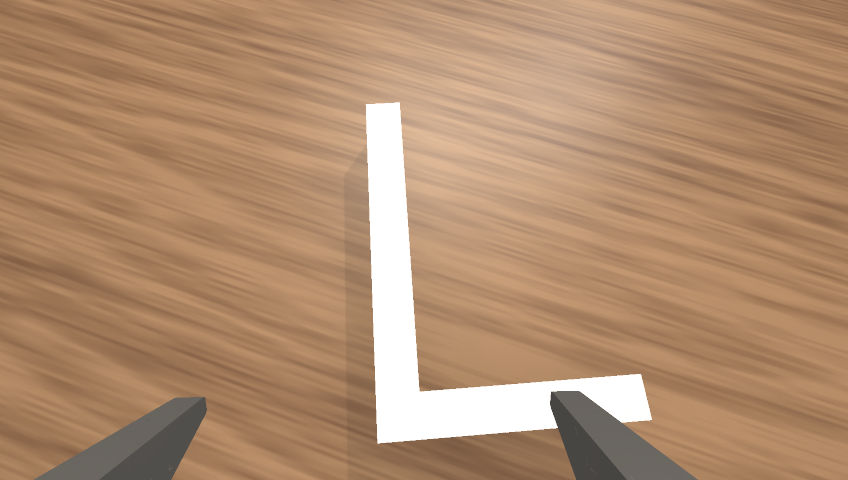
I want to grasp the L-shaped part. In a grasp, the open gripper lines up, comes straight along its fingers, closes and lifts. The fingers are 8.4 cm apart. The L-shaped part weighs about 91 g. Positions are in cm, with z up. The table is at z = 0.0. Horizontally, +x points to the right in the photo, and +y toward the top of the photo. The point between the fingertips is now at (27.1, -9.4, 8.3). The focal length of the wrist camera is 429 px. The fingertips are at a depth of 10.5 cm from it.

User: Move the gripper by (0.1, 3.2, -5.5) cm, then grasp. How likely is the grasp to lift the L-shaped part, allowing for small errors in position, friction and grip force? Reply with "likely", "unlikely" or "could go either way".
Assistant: could go either way

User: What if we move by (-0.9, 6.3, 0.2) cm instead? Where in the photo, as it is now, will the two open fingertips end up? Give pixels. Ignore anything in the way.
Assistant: (211, 170) and (499, 169)

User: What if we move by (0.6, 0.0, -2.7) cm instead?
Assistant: (267, 403) and (544, 398)
